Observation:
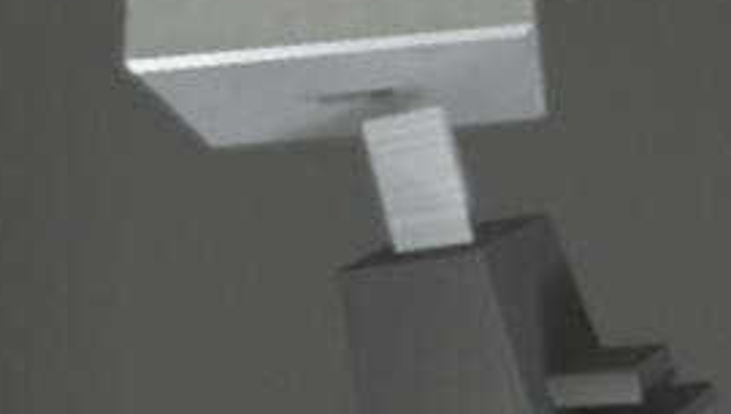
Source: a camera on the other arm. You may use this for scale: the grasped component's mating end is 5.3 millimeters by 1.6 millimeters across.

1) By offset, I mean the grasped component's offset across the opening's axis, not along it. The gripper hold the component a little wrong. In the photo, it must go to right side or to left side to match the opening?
Left side

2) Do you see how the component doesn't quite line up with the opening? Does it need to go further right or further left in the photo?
It needs to go further left.

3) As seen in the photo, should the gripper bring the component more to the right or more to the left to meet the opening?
It should bring it more to the left.

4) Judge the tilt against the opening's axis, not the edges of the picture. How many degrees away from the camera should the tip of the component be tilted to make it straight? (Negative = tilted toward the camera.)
19.0°

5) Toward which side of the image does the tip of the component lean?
Left
